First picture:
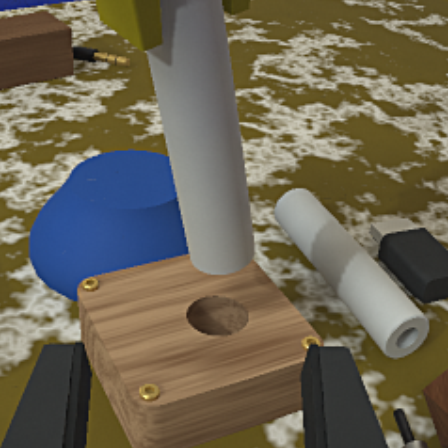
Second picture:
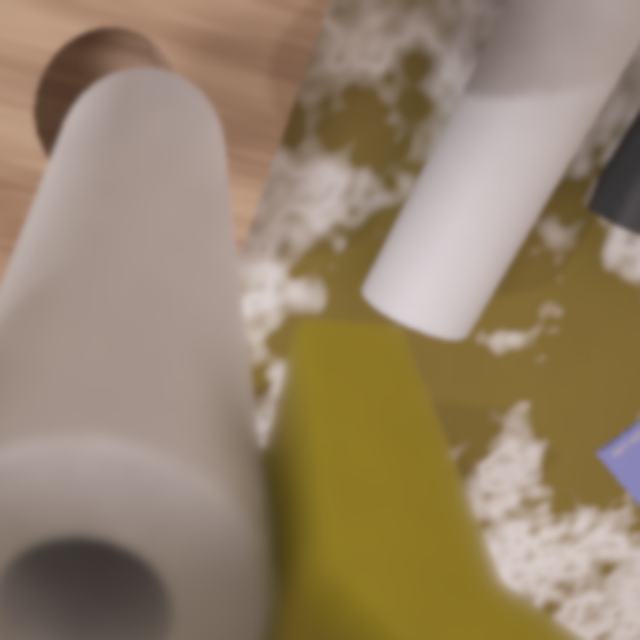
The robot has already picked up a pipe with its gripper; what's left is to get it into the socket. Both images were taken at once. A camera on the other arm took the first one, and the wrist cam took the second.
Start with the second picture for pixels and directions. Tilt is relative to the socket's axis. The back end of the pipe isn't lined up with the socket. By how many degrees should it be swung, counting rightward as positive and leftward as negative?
+13°

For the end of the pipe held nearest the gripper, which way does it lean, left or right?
left
